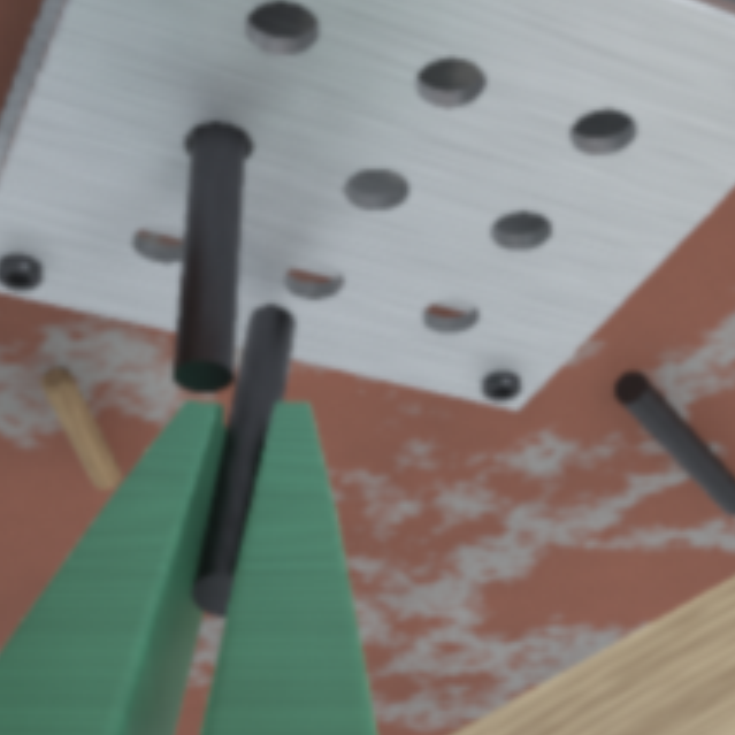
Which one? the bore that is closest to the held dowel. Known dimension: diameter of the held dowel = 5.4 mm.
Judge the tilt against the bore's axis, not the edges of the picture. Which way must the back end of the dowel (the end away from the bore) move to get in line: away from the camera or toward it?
Away from the camera
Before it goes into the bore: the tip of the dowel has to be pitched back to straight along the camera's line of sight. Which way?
Toward the lens
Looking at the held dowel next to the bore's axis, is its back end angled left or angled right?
left
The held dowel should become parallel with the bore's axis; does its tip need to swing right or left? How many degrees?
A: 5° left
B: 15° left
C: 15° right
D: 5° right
A
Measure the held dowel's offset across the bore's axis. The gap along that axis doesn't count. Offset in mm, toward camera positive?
-4 mm
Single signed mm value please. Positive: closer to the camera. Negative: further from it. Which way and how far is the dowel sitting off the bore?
-4
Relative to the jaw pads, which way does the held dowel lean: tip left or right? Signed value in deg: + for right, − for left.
0
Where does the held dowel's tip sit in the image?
(272, 323)
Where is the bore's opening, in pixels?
(313, 281)
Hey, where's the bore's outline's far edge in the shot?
(312, 299)
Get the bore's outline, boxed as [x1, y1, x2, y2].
[282, 262, 344, 299]
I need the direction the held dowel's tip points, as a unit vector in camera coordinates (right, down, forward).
[-0.01, -0.55, 0.83]
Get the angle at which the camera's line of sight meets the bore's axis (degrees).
53°
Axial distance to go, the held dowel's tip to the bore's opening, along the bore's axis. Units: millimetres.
3 mm
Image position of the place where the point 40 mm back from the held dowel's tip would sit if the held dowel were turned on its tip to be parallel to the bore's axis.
(260, 663)
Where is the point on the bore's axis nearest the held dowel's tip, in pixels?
(313, 304)
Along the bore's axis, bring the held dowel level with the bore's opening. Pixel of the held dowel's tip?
(273, 300)
